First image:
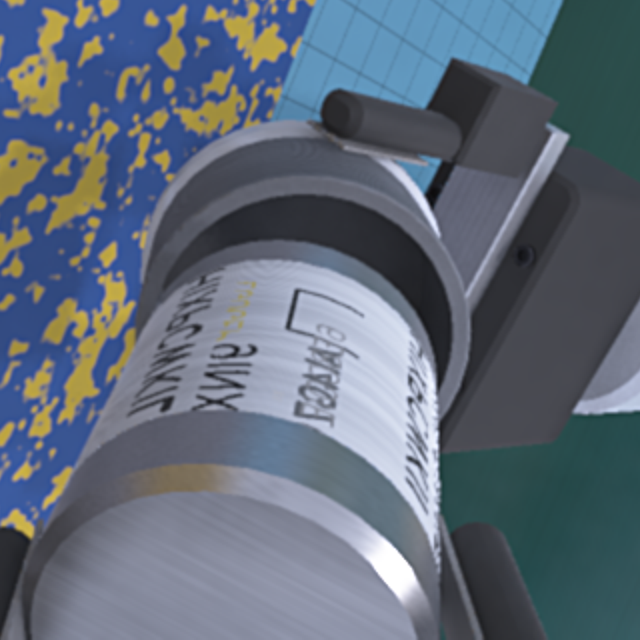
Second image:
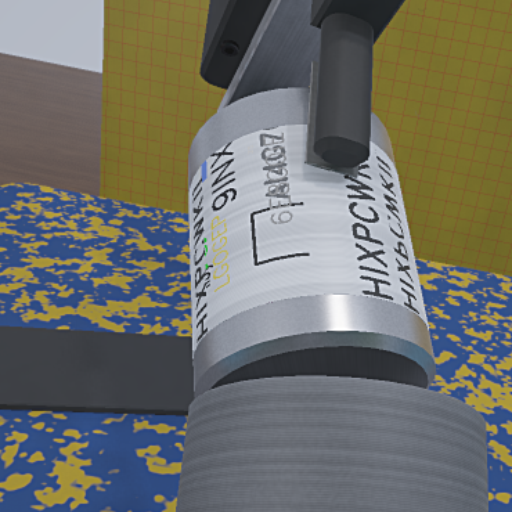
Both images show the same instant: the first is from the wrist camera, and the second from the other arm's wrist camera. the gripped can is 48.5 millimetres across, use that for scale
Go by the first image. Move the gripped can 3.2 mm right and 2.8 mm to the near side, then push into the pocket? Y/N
No. Swing the gripped can's tail end 10° right and 5° to the near side, pivoting on its leading end. Then make that move, and push it straight in.
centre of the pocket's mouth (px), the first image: [302, 339]
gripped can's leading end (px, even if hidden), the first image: [287, 369]
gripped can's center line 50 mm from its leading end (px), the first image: [239, 580]
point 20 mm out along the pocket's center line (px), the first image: [310, 391]
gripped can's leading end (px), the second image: [317, 397]
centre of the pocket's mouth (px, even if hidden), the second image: [336, 422]
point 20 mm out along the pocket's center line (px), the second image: [341, 327]
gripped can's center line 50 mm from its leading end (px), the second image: [295, 199]
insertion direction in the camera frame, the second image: [-0.05, 0.92, -0.39]
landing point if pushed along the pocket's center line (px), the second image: [316, 422]
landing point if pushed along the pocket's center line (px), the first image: [285, 356]
